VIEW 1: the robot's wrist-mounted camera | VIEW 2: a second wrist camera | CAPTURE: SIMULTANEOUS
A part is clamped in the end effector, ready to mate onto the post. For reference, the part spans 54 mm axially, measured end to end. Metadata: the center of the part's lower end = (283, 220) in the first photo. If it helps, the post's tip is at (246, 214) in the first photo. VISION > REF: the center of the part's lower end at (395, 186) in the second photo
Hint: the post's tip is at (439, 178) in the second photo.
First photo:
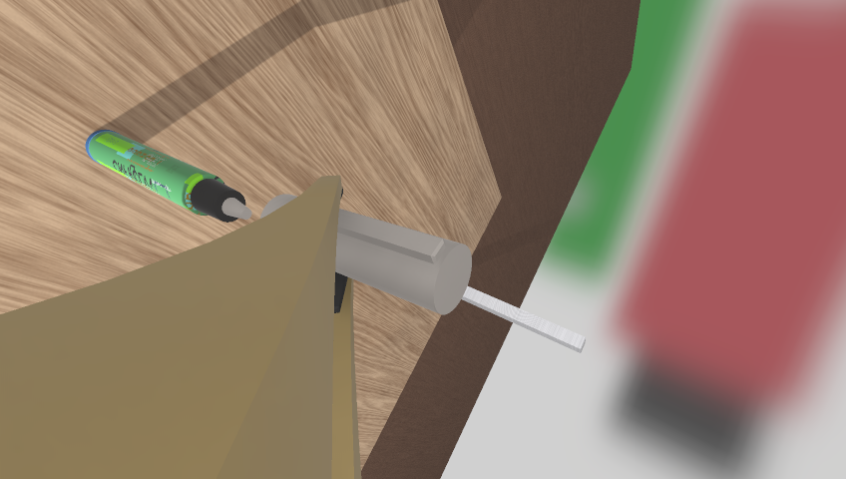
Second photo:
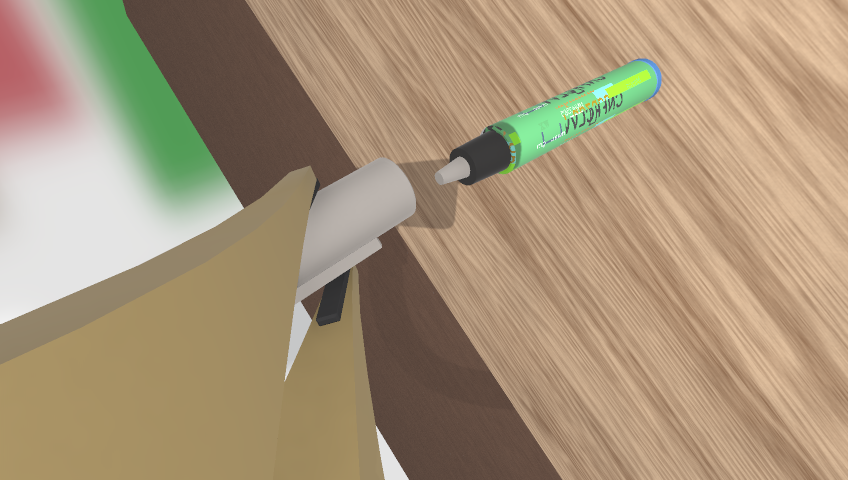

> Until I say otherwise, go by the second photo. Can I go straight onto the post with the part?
No. Tilt the part's rear end 5 degrees toward the top of the picture, pivoting on its leading end. Shift the part 2.6 mm toward the bottom of the picture and 4.0 mm toward the viewer. Then push it straight on.
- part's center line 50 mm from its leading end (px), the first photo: (438, 274)
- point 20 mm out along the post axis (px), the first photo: (296, 237)
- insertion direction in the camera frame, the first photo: [-0.82, -0.32, 0.47]
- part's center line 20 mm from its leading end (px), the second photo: (321, 230)
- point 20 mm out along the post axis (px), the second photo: (366, 213)
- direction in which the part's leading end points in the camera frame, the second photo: [0.75, -0.51, 0.43]
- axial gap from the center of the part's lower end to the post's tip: 9.0 mm
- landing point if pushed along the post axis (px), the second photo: (425, 172)
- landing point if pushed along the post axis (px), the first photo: (262, 211)
